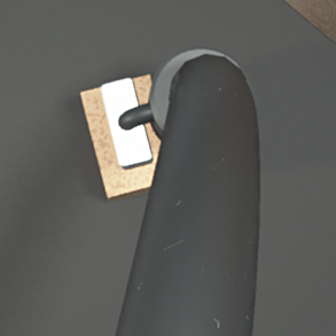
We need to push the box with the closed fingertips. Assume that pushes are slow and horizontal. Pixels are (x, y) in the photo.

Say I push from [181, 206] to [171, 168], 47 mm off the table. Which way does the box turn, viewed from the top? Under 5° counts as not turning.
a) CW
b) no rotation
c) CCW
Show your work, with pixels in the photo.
In the photo, it goes mostly up.
The center of mass is at [128, 141].
The push's line passes right of the center of mass.
Pushing up, right of the center of mass, turns it counterclockwise.
Answer: c
